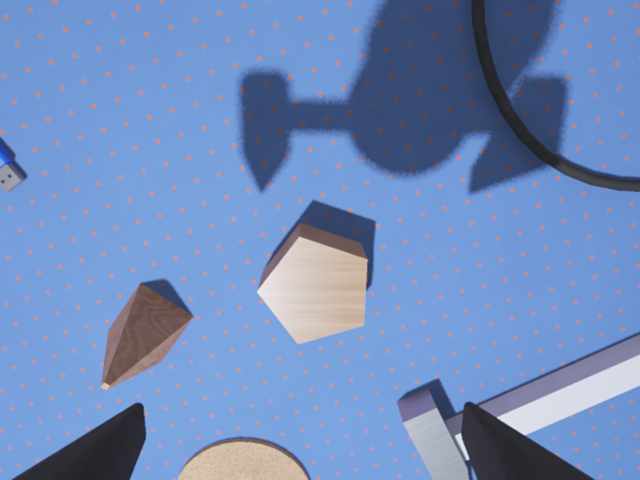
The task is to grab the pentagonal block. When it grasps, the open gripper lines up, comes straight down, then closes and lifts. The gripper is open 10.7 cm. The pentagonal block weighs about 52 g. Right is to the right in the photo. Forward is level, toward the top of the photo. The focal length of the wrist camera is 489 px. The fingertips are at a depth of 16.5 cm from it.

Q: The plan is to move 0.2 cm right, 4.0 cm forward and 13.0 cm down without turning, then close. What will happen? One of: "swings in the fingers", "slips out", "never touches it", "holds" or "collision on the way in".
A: slips out

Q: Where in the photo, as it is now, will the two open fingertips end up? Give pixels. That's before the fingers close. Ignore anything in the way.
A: (216, 219) and (402, 220)

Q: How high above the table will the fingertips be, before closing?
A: 1.2 cm
